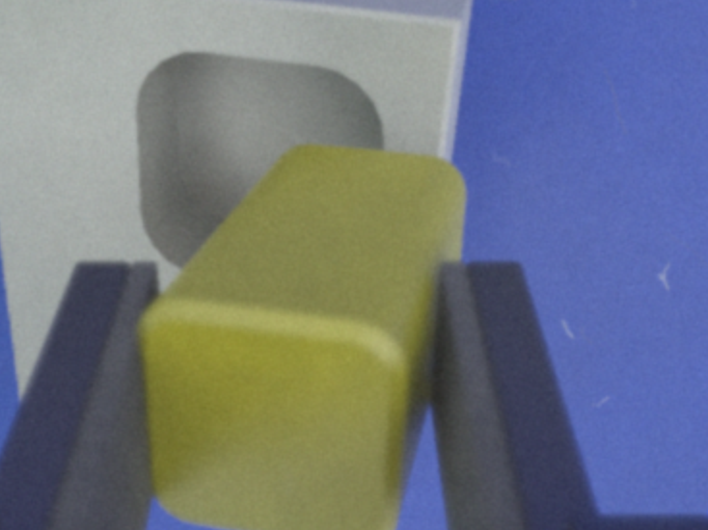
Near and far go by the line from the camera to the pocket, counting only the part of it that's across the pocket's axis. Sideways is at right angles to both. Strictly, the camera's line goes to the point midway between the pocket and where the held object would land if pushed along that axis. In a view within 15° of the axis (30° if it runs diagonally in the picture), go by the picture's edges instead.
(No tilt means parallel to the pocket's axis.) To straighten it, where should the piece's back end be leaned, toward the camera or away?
It should be leaned away from the camera.
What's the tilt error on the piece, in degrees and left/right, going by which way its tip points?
3.8° right
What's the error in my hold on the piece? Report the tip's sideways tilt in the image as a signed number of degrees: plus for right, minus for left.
3.8°
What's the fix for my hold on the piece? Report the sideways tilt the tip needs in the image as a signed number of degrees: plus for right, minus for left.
-3.8°
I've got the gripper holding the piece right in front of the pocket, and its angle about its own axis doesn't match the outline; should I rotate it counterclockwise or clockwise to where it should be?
Rotate it 3.1° clockwise.
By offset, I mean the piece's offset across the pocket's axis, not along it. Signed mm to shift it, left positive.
13 mm
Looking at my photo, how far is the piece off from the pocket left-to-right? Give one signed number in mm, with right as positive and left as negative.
+13 mm
